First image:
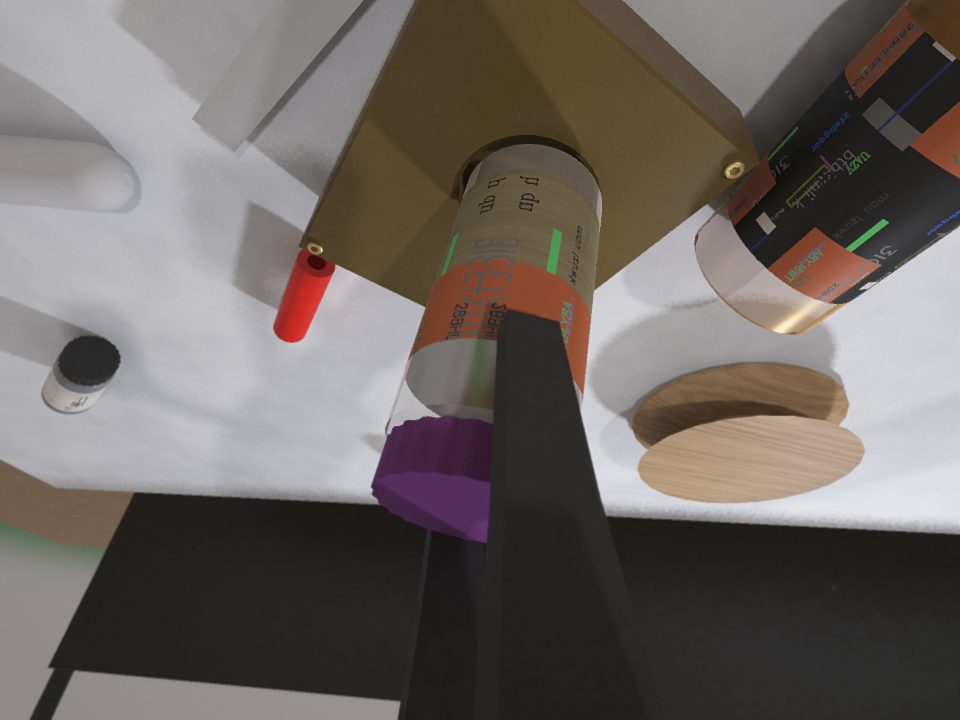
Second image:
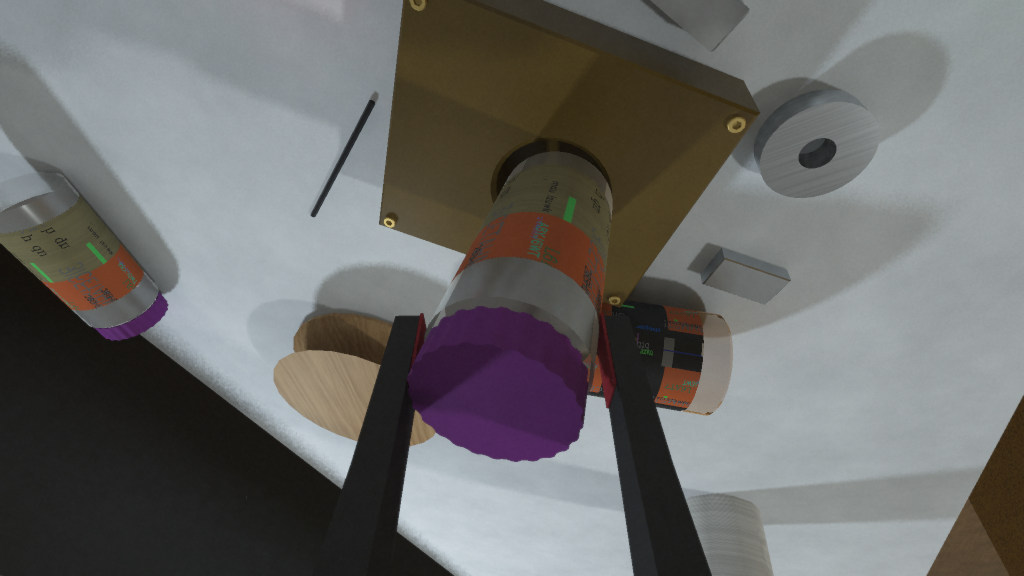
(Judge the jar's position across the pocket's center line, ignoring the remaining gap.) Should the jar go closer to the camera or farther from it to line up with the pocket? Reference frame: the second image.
Closer

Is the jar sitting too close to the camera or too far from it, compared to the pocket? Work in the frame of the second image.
Too far

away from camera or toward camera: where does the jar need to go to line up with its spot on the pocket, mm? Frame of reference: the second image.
toward camera, 1.4 mm

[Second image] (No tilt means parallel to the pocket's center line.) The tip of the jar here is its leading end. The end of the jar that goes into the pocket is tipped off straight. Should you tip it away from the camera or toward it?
toward

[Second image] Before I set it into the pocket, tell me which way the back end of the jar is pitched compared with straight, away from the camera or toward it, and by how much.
Toward the camera by 5°

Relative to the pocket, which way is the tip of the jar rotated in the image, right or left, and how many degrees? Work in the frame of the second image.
Right, 3 degrees

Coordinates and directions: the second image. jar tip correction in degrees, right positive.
-3

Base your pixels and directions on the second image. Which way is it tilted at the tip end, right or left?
right

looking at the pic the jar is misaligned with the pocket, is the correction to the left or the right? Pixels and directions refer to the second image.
to the left

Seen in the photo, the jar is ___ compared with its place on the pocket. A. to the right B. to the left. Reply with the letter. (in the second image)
A

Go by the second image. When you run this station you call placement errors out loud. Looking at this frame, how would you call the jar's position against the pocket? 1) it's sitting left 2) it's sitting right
2
